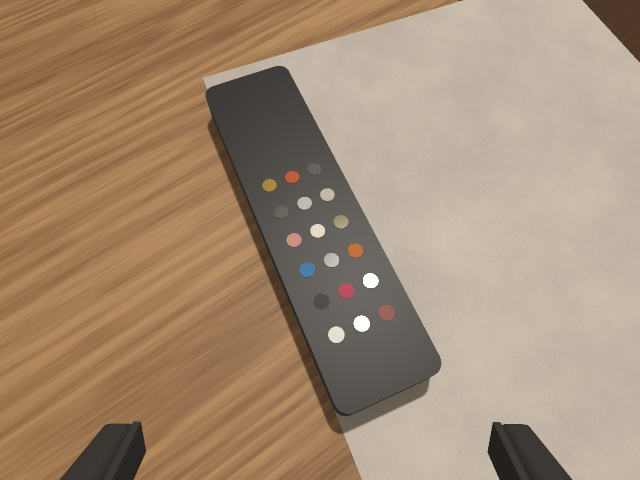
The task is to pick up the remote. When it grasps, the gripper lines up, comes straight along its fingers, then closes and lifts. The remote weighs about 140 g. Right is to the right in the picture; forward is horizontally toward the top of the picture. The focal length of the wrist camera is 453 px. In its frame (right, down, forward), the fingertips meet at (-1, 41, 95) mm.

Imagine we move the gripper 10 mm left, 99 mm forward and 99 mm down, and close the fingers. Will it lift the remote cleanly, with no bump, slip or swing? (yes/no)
no

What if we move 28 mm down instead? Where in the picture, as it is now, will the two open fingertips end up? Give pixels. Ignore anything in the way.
(181, 437) and (452, 437)

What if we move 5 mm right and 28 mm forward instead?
(183, 305) and (491, 305)

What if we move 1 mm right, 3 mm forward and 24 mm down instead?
(183, 425) and (460, 426)

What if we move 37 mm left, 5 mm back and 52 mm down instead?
(79, 454) and (313, 455)
